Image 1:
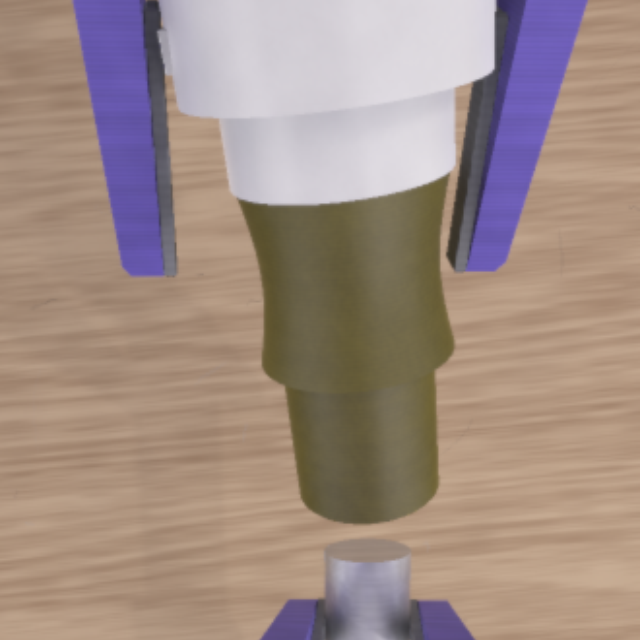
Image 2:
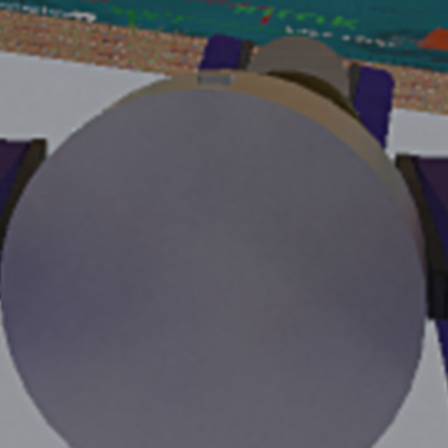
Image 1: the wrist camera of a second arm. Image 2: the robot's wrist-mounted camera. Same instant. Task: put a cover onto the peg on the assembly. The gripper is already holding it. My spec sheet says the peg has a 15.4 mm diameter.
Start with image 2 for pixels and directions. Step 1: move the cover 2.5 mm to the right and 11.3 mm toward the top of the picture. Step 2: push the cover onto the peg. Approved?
Not yet. Tilt the cover's back end 9° to the right and 18° toward the top of the picture, pivoting on its leading end. Then make that move, and slide it straight on.
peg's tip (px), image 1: [367, 550]
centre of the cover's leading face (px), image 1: [368, 486]
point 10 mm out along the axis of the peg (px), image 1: [367, 495]
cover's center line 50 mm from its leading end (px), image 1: [339, 151]
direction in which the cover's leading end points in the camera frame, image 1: [0.12, 0.82, 0.57]
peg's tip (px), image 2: [296, 86]
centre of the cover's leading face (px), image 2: [285, 151]
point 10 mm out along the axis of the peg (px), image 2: [300, 74]
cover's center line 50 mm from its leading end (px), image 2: [236, 245]
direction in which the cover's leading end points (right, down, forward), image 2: [0.21, -0.12, 0.97]
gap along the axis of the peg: 14.0 mm
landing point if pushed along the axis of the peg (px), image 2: [280, 163]
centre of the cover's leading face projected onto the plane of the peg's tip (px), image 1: [368, 569]

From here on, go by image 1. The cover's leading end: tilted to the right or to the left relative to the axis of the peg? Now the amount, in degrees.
right, 4°

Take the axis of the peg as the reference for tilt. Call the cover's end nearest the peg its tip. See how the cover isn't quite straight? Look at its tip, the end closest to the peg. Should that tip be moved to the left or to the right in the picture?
Left
